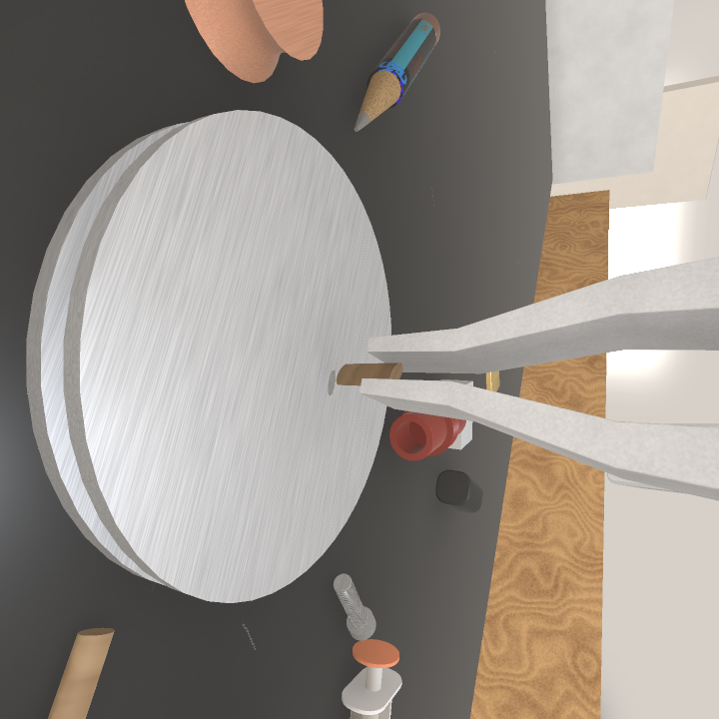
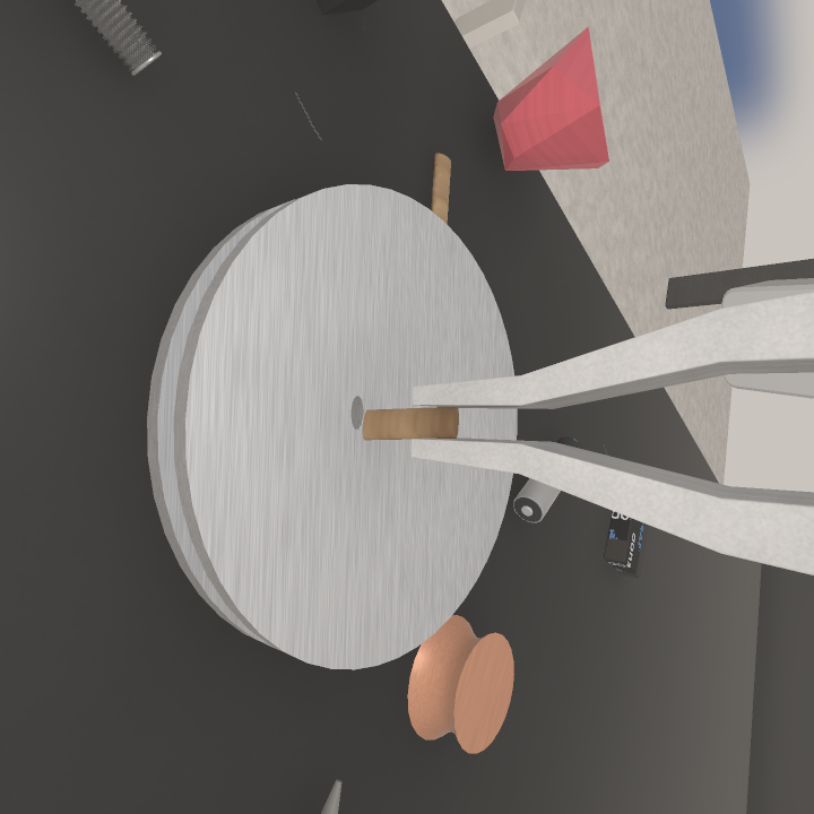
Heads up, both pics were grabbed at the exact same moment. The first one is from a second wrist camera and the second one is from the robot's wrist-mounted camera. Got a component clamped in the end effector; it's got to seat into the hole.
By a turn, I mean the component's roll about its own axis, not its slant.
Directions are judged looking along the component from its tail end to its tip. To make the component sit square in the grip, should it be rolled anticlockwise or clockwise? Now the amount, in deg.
21 degrees anticlockwise
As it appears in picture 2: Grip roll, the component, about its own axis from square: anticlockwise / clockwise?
Clockwise
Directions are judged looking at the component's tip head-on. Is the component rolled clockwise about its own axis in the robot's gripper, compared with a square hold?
No
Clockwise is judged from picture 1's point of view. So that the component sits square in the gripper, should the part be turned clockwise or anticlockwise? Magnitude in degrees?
21 degrees anticlockwise
